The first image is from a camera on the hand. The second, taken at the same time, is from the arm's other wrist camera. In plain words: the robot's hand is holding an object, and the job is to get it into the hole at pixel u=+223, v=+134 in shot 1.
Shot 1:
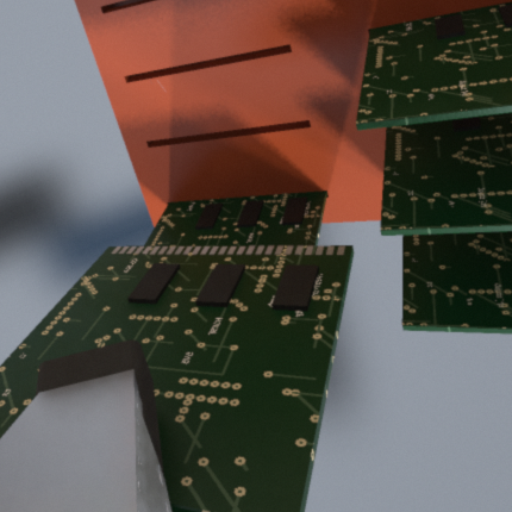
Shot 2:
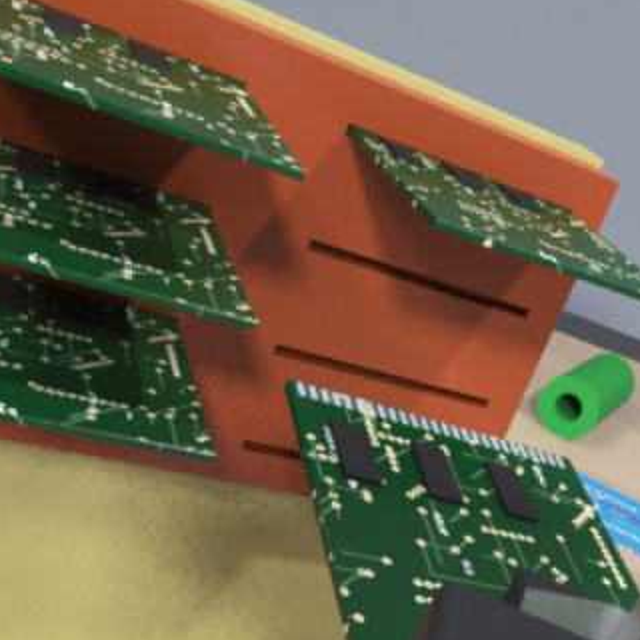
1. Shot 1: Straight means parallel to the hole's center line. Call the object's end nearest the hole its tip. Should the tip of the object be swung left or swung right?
It should be swung left.
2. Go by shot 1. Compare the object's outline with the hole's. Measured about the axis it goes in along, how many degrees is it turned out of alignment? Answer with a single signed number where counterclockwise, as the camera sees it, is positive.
-2 degrees
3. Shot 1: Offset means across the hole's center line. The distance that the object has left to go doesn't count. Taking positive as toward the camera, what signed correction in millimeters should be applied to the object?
-15 mm
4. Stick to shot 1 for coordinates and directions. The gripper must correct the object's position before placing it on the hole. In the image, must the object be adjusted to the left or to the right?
To the left
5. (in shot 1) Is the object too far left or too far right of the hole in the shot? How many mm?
Right, 12 mm
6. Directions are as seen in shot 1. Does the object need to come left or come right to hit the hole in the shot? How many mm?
Left, 12 mm
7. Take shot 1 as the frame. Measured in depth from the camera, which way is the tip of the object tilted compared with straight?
Away from the camera
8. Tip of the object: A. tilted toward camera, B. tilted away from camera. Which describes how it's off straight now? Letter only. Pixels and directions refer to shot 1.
B
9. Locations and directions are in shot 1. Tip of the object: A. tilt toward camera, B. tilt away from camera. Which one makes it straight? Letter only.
A
